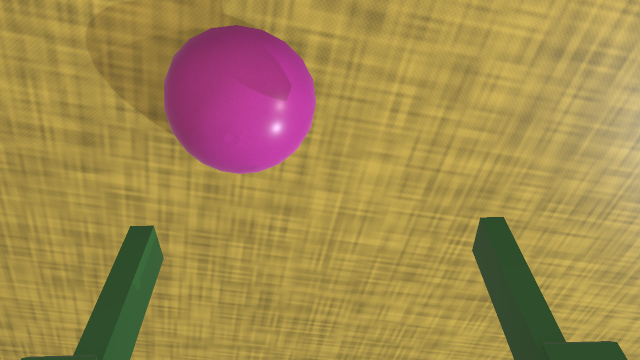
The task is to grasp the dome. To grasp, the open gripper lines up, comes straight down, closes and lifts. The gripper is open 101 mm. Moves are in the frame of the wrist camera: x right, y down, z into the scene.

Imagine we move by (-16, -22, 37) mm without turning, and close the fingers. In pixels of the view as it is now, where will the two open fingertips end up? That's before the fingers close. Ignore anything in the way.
(152, 170) and (405, 164)

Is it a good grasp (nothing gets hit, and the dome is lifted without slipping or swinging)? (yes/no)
no
